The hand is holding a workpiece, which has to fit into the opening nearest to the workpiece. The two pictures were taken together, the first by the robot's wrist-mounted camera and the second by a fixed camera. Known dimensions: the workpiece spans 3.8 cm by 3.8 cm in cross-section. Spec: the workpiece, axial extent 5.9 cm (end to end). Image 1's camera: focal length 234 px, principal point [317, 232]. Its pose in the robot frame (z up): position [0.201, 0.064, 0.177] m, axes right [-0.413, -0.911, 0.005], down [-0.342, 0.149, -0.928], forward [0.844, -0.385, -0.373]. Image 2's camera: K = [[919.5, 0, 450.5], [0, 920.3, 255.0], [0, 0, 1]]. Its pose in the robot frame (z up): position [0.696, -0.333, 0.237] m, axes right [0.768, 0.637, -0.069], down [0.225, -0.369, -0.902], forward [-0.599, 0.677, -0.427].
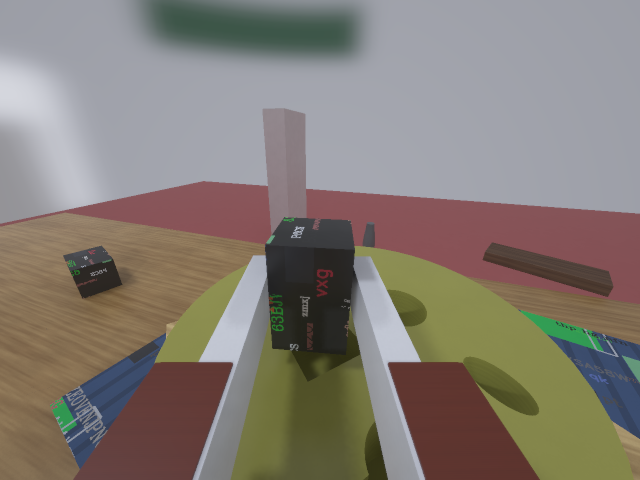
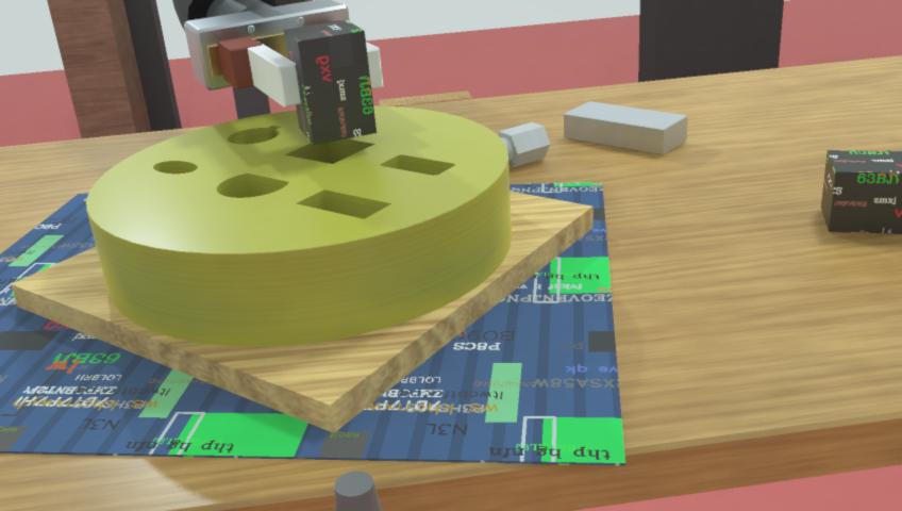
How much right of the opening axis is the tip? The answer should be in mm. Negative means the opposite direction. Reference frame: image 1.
-6
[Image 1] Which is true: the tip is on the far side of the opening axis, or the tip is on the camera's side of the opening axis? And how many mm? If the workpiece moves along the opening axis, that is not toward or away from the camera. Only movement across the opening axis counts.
Far side, 1 mm
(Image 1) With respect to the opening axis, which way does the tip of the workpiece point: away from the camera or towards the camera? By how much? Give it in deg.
0°
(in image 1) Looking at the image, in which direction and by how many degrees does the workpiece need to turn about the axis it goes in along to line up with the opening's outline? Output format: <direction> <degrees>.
counterclockwise 34
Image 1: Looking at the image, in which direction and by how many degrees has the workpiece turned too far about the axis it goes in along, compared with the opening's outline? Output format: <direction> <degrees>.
clockwise 34
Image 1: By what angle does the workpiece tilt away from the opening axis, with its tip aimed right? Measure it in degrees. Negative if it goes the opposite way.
-1
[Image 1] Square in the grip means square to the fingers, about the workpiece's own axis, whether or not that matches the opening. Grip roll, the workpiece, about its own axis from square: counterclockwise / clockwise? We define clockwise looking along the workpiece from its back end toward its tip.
Clockwise
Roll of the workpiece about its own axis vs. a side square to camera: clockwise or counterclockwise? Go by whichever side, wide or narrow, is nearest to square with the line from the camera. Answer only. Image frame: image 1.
Clockwise
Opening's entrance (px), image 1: [321, 339]
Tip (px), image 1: [312, 324]
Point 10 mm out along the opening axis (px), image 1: [322, 326]
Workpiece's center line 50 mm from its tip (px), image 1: [313, 248]
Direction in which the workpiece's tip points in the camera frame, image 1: [-0.02, 0.93, 0.37]
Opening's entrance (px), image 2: [330, 149]
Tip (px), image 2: [337, 130]
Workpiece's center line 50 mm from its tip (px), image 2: [325, 46]
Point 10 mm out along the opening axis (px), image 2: [327, 133]
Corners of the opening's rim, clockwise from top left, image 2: [283, 154], [327, 135], [375, 143], [332, 164]
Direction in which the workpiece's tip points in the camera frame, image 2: [0.08, 0.90, 0.43]
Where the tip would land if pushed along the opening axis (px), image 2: [339, 147]
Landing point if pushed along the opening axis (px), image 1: [312, 338]
